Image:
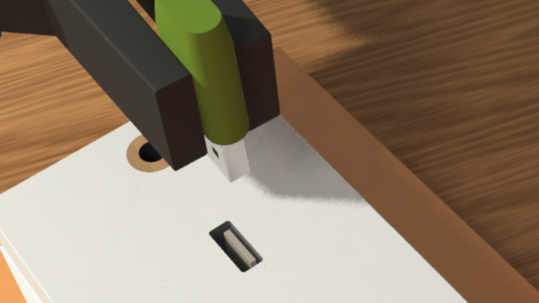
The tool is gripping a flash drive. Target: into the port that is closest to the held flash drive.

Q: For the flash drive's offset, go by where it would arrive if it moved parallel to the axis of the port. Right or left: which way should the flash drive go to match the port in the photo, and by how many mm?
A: Left, 0.9 mm
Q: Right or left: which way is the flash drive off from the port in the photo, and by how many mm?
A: Right, 0.9 mm
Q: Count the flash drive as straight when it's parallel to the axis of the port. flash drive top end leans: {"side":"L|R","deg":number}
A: {"side":"L","deg":2}
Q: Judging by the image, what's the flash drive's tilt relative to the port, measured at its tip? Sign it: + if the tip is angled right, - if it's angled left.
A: 2°
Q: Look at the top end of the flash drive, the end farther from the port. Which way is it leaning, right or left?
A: Left
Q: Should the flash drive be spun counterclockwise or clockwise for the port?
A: Counterclockwise
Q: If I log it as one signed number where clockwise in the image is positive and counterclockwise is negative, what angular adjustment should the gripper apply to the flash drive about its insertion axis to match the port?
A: -3°
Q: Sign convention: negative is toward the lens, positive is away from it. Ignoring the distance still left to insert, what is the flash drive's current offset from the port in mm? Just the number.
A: -2.0
